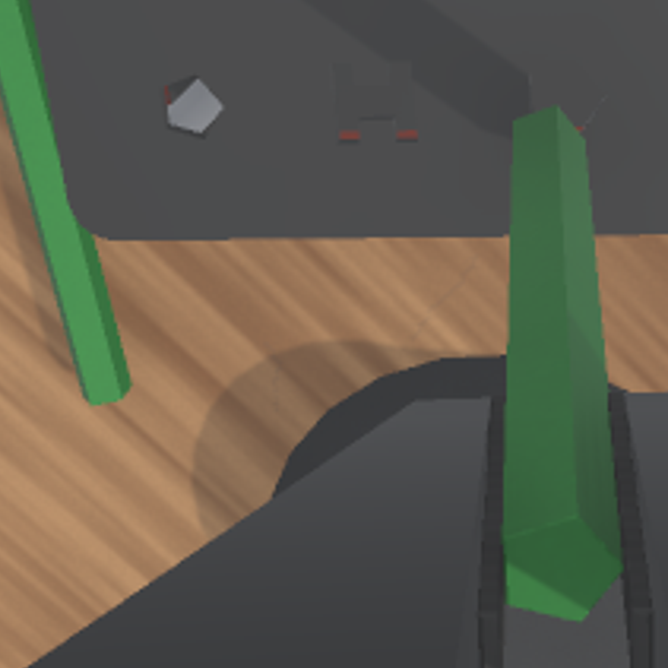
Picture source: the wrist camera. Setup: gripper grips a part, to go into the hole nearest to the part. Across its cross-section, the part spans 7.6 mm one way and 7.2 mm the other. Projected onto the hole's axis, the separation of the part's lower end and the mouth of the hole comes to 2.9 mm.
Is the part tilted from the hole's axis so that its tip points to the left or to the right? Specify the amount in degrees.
6° left

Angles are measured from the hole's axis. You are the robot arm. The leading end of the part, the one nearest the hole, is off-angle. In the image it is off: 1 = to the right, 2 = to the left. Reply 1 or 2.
2

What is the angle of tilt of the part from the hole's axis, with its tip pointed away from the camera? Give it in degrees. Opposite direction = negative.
2

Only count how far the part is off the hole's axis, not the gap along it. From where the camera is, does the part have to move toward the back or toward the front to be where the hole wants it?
front

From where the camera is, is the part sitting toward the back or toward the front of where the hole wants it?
back

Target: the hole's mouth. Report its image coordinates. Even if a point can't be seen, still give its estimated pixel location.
(564, 98)

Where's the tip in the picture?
(545, 140)

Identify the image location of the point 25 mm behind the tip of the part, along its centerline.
(548, 228)

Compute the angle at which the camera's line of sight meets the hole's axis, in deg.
18

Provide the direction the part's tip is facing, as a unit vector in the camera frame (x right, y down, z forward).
[0.03, -0.45, 0.89]

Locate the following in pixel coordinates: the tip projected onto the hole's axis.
(561, 107)

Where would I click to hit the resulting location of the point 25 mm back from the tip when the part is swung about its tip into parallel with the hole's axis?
(515, 229)

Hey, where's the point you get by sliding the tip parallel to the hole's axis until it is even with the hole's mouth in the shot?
(548, 131)
